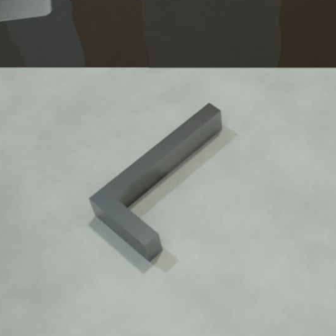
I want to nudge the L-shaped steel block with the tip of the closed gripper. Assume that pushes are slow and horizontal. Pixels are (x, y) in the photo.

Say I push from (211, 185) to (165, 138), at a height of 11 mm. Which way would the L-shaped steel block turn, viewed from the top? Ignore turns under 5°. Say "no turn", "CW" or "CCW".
CCW
